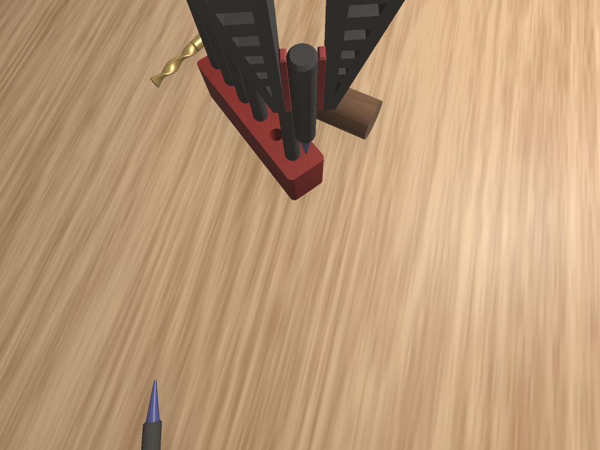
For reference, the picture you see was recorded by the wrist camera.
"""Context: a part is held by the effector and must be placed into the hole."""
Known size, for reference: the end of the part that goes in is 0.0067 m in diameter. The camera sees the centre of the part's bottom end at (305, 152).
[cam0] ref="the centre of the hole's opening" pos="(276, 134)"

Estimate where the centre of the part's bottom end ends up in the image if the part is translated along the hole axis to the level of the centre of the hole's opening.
(306, 175)
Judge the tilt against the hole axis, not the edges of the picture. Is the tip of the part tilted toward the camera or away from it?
away
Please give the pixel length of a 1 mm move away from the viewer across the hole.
1.5
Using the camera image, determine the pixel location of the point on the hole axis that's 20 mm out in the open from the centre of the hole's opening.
(272, 111)
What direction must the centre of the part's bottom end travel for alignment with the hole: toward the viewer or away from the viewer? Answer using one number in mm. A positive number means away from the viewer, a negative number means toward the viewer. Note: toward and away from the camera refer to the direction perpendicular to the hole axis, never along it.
28.5
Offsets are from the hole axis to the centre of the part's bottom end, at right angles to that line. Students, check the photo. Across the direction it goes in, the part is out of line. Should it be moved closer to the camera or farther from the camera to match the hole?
Farther
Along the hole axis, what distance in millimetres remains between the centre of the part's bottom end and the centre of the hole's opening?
23.4 mm
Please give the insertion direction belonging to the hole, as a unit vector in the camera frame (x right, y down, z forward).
[0.05, 0.31, 0.95]
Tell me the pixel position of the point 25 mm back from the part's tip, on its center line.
(304, 127)
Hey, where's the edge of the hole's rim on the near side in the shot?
(277, 140)
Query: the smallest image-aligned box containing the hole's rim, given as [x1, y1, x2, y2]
[269, 128, 283, 140]
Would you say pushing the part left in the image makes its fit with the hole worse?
No
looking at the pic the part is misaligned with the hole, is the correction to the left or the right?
to the left
